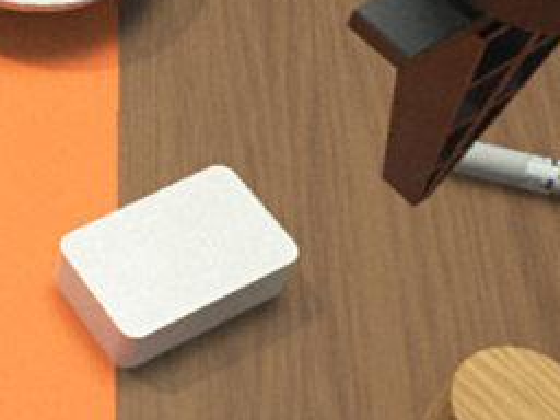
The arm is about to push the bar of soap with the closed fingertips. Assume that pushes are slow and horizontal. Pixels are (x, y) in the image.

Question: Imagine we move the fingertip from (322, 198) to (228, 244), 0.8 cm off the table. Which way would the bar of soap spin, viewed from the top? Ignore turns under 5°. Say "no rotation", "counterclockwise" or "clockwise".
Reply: no rotation
